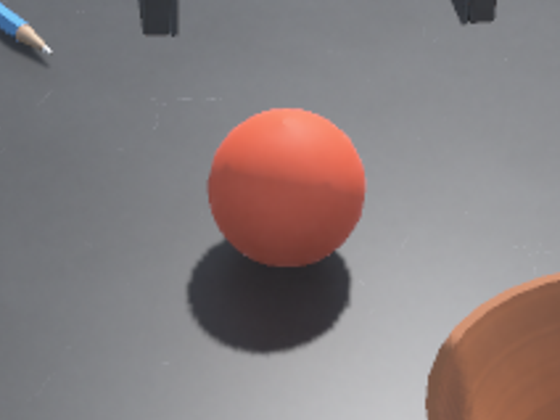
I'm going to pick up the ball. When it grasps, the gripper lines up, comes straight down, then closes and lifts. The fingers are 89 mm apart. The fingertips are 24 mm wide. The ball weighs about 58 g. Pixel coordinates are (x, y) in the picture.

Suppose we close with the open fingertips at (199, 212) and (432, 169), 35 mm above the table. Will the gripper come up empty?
No.
